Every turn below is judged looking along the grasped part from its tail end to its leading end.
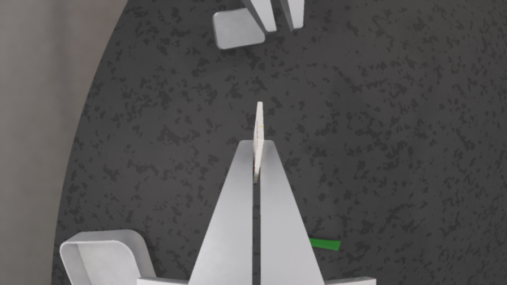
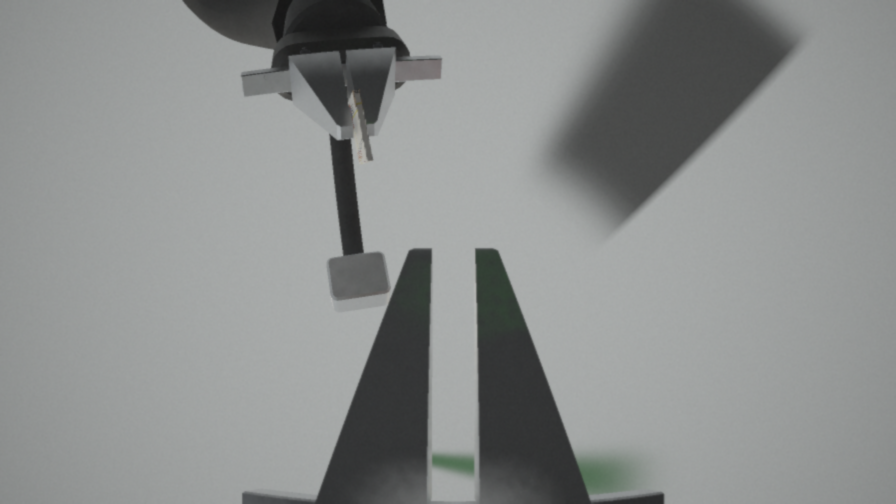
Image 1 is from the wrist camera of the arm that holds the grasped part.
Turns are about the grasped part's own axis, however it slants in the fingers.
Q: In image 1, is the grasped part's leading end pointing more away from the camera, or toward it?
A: away
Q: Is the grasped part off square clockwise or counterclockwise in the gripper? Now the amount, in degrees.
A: clockwise, 6.1 deg
